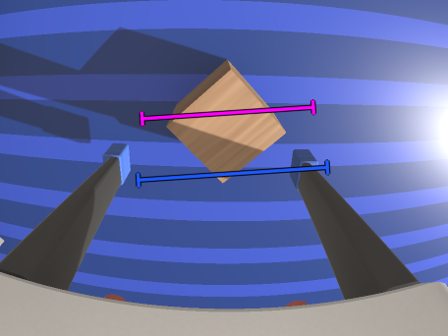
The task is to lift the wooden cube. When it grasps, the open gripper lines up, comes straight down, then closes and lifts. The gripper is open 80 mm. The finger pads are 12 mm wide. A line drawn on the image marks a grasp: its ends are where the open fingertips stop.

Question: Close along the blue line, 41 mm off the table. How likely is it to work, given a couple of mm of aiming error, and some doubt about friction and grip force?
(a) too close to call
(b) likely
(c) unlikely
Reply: c
